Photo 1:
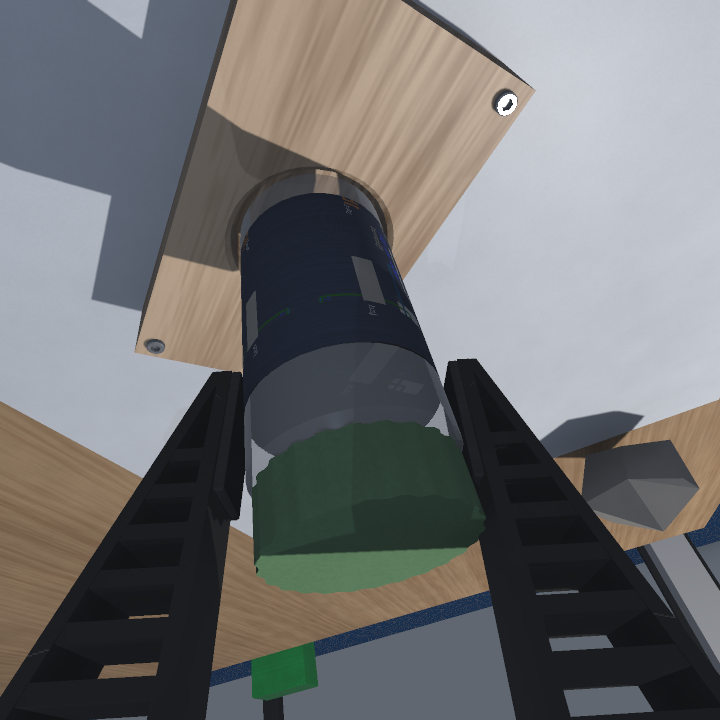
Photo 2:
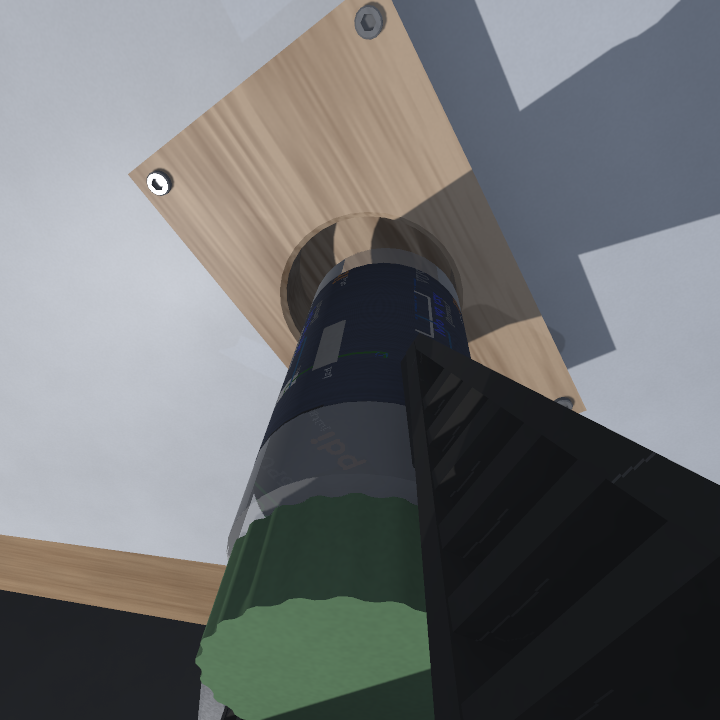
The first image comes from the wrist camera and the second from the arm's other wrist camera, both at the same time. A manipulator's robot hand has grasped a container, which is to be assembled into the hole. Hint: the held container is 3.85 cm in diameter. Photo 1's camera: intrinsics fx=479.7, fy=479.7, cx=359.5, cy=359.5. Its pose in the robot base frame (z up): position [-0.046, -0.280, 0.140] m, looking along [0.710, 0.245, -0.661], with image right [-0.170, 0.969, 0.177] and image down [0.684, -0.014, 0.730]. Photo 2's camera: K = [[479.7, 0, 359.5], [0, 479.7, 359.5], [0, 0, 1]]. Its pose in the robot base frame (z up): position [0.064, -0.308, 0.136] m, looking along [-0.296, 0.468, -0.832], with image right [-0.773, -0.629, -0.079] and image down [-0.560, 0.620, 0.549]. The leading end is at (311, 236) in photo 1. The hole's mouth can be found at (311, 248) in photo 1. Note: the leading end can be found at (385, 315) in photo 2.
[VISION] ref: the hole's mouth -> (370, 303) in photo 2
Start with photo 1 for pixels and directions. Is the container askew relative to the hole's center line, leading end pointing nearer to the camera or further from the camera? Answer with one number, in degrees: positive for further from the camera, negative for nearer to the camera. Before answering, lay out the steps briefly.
If it were straight, the container would be seen about 33° from end-on
It's seen about 33° from end-on
Its tail end leans 33 - 33 = 0°
So: 0
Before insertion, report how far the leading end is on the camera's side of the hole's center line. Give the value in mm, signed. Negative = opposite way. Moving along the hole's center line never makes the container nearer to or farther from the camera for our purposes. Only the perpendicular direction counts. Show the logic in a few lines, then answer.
Photo 1: leading end at (311, 236), hole at (311, 248)
Photo 2: leading end at (385, 315), hole at (370, 303)
Let g be the gap along the axis, d the offset away from photo 1's camera, and s the offset to the right in photo 1
s ≈ 0.5 mm
In photo 1 it looks -3.0 mm out along the axis: 0.57 g + 0.82 d = -3.0
In photo 2 it looks 4.5 mm across the axis (right is positive): -0.95 d - 0.31 s = 4.5
Solving: g = 1.8 mm, d = -4.9 mm
So: +4.9
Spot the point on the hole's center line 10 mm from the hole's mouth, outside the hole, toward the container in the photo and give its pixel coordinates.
(315, 269)
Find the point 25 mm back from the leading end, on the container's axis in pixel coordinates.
(322, 294)
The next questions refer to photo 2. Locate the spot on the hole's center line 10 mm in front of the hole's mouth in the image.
(367, 321)
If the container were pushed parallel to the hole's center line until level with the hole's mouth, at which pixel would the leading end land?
(386, 312)
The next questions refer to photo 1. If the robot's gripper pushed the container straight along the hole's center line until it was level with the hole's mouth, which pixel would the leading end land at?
(310, 233)
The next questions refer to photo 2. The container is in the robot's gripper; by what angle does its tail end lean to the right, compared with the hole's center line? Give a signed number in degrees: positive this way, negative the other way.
0
